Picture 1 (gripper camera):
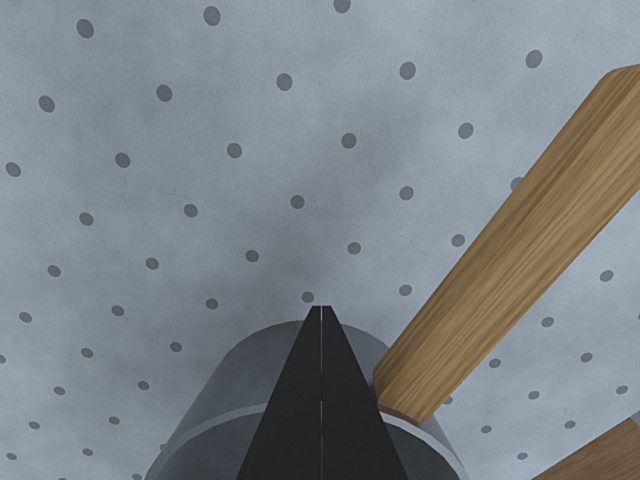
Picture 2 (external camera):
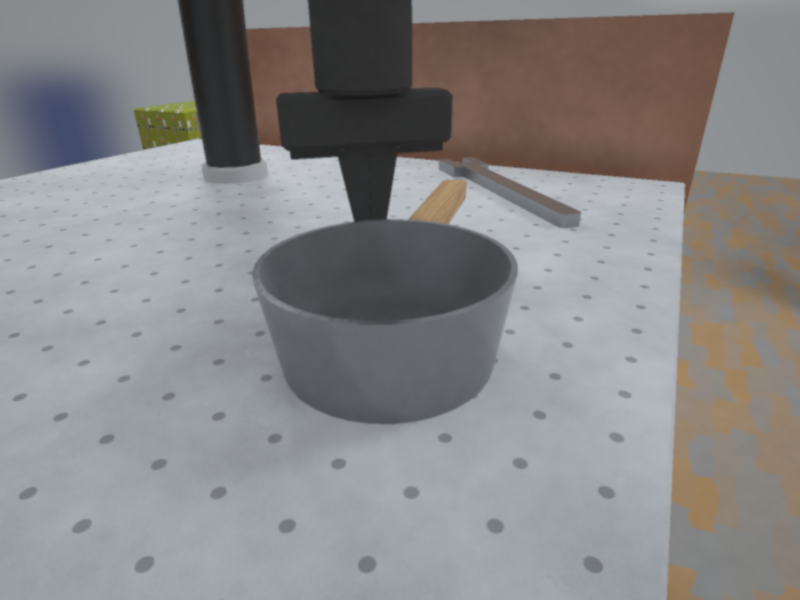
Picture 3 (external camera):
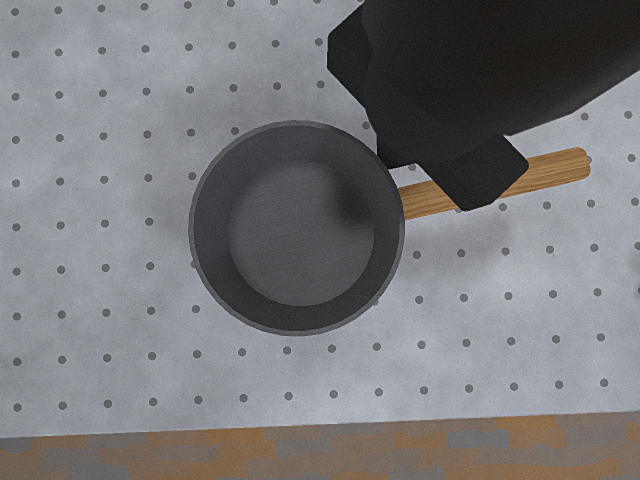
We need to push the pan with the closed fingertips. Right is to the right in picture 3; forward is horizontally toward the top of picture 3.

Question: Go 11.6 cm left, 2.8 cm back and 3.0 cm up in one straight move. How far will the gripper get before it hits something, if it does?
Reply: About 0.9 cm
